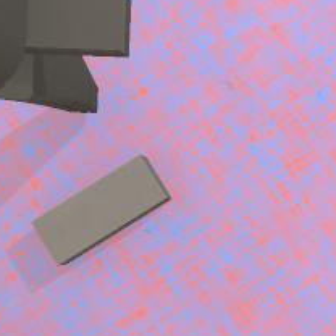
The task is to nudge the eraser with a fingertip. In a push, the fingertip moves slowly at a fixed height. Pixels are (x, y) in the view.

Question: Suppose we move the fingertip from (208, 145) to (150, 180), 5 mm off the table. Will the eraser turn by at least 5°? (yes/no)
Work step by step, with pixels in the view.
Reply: In the view, it goes mostly left.
The center of mass is at (102, 210).
The push's line passes through the center of mass.
Pushing left, through the center of mass, slides it with almost no turn.
Answer: no
